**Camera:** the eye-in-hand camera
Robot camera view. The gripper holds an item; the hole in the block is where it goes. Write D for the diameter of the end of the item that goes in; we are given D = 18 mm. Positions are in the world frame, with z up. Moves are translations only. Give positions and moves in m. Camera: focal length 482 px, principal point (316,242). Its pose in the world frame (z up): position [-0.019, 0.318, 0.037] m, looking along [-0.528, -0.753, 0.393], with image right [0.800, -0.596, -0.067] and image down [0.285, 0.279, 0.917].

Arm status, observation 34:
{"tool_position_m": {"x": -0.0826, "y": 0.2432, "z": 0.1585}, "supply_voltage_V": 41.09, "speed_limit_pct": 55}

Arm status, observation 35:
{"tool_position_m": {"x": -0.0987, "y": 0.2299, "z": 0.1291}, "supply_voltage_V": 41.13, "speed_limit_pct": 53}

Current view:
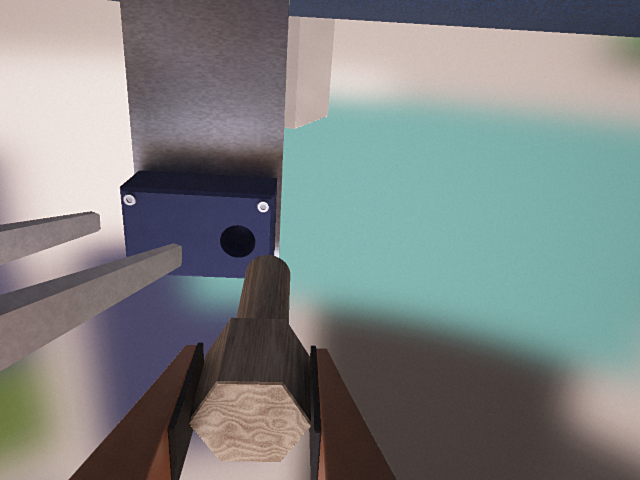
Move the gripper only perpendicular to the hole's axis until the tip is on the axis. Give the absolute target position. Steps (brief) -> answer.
Now at {"x": -0.0987, "y": 0.2299, "z": 0.1291}
Move by {"x": -0.0149, "y": 0.0119, "z": 0.0120}
x: -0.0987 - 0.0149 = -0.1136
y: 0.2299 + 0.0119 = 0.2418
z: 0.1291 + 0.0120 = 0.1411
So: {"x": -0.1136, "y": 0.2418, "z": 0.1411}
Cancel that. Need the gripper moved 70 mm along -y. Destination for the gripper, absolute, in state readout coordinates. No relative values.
{"x": -0.0987, "y": 0.1599, "z": 0.1291}
